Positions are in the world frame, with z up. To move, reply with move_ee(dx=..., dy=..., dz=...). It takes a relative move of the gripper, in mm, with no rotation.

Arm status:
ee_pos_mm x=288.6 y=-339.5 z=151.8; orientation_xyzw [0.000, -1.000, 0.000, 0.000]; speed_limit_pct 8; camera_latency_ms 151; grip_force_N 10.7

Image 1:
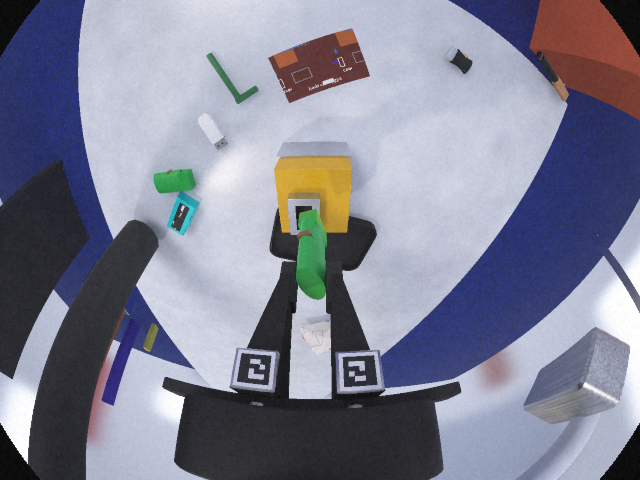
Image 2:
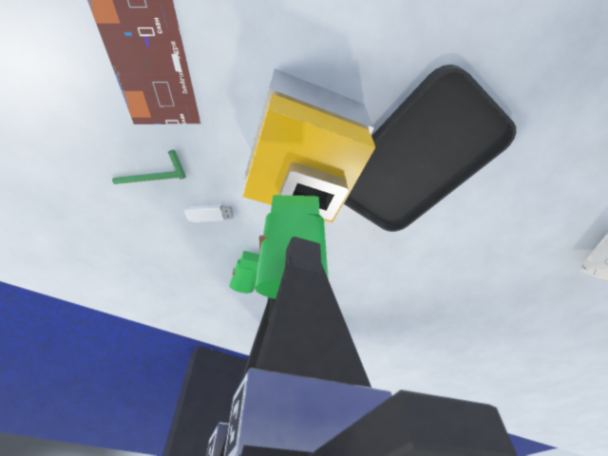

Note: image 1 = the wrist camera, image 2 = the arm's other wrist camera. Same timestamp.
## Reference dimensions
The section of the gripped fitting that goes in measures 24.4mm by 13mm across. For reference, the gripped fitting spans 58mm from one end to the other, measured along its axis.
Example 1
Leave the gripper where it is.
move_ee(dx=0.0, dy=0.0, dz=0.0)
